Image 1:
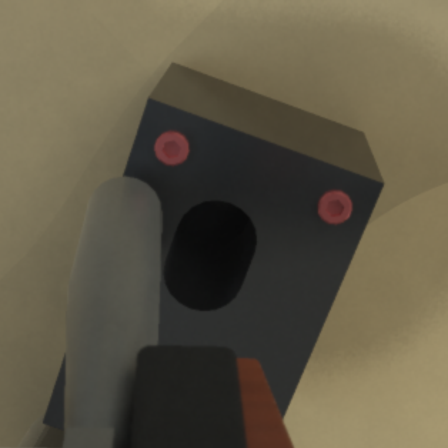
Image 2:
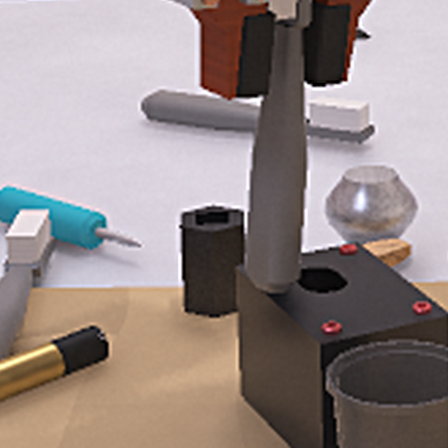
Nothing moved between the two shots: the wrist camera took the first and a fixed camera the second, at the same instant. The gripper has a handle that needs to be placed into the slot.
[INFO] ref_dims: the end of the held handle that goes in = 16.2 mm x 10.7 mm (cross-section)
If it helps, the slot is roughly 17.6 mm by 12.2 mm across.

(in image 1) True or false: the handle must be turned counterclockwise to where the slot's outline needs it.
False
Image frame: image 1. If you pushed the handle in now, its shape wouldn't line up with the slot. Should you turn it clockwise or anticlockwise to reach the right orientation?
Turn it clockwise.
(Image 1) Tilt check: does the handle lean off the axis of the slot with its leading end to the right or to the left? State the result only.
left
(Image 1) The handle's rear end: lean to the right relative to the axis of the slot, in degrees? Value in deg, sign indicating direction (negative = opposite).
+6
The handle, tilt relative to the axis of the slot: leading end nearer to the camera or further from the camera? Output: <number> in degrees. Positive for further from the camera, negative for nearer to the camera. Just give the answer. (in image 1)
-1
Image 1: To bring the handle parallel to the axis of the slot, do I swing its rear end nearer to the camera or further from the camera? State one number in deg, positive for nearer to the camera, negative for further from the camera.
+1
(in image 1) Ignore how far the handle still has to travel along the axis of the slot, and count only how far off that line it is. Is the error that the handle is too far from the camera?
No
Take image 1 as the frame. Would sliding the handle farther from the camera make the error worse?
No
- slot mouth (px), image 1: (209, 256)
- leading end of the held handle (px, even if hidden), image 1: (125, 222)
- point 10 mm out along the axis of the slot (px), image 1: (205, 278)
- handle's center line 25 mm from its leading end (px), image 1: (117, 284)
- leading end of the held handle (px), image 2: (270, 286)
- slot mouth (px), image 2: (320, 279)
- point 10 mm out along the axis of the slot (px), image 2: (319, 244)
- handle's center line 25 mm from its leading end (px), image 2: (277, 195)
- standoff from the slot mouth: 0 mm
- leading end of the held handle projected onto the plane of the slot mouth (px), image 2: (271, 288)
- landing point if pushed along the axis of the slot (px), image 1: (126, 221)
